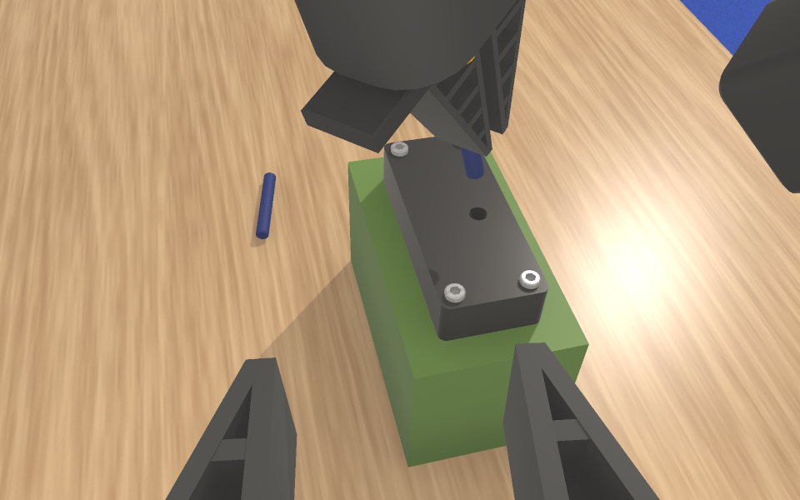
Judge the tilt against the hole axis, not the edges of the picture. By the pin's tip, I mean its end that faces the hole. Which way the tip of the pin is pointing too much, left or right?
It points too much to the right.
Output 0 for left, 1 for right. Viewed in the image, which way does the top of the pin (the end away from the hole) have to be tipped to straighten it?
1
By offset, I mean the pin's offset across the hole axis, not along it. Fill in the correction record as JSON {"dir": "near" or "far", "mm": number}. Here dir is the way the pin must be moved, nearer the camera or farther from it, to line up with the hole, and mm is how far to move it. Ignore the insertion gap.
{"dir": "far", "mm": 5.8}
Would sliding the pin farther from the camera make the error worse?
No
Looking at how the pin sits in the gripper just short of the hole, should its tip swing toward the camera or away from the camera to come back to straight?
Its tip should swing 12° toward the camera.
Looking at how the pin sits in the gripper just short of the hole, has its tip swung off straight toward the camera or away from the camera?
Its tip has swung 12° away from the camera.
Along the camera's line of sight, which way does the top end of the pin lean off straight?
Toward the camera
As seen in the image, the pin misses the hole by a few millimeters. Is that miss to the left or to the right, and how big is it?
To the left, 2.8 mm
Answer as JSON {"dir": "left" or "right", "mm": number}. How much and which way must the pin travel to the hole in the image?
{"dir": "right", "mm": 2.8}
